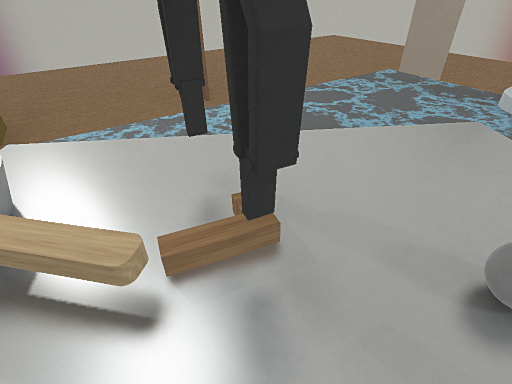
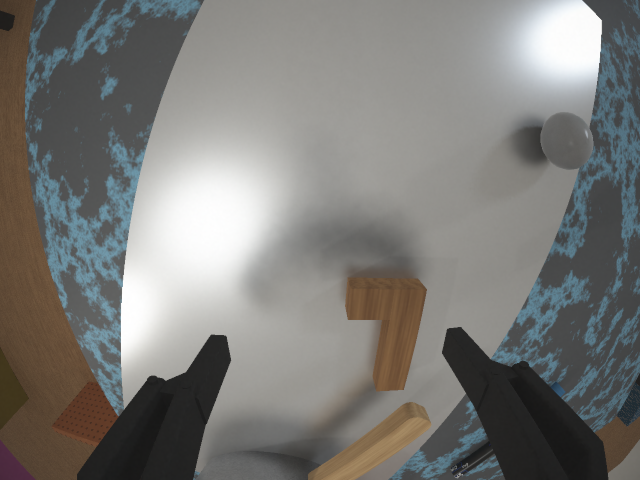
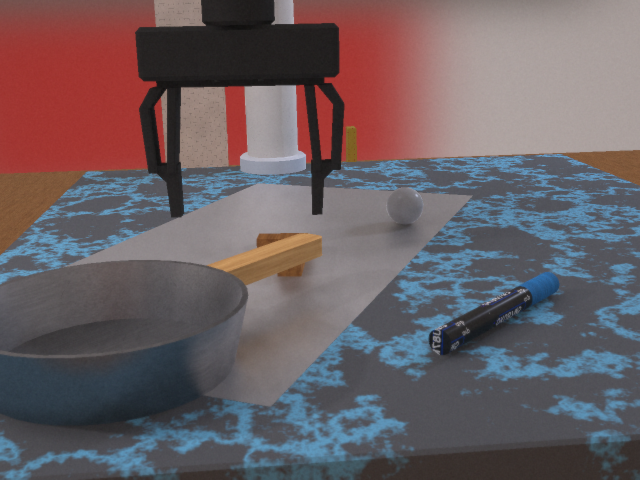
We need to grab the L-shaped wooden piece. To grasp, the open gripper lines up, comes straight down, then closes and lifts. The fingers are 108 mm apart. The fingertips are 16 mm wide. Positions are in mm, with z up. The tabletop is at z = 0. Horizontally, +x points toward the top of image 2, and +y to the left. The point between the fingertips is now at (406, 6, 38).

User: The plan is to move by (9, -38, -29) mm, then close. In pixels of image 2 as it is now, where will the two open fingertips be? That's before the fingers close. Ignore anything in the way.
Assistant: (306, 306) and (482, 296)

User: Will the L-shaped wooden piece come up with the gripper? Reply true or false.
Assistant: true

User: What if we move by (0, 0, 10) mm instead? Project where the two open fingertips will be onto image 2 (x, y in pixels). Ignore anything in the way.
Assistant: (223, 360) and (451, 352)

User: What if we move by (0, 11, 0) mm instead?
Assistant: (208, 346) and (424, 343)
